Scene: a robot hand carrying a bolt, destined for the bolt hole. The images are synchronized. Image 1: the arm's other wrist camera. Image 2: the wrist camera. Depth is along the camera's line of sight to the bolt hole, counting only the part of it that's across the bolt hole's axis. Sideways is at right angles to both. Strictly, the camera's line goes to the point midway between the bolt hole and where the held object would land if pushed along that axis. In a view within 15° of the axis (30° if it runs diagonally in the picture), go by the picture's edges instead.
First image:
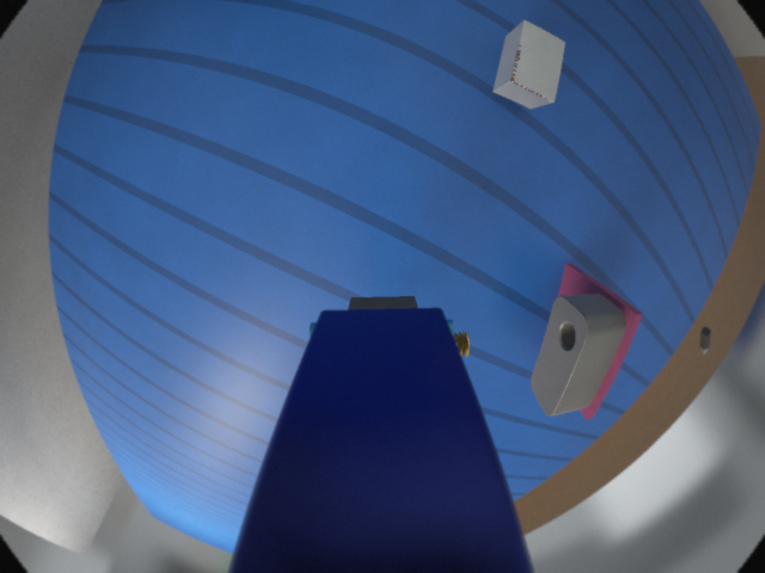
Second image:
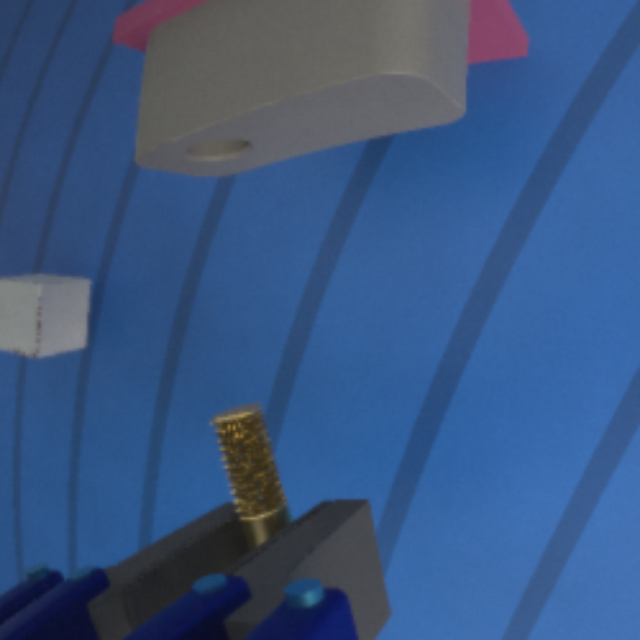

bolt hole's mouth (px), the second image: (217, 150)

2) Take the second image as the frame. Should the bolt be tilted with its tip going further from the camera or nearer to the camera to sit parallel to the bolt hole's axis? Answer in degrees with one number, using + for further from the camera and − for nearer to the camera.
2

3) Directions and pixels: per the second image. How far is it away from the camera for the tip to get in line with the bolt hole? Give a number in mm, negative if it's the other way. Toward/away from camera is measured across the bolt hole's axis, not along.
-0.6
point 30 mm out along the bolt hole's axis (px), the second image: (221, 324)
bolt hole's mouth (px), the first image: (566, 336)
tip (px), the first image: (467, 344)
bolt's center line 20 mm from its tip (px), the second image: (265, 518)
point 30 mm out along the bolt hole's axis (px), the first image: (505, 342)

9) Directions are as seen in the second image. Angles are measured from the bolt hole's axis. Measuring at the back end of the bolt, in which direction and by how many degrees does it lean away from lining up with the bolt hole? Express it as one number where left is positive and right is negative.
-5°

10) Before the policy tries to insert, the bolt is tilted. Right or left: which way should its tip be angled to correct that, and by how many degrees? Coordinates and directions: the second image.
Right, 5 degrees
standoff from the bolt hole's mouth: 45.0 mm
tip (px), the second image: (236, 410)
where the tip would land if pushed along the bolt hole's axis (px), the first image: (565, 335)
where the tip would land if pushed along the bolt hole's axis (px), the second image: (223, 151)
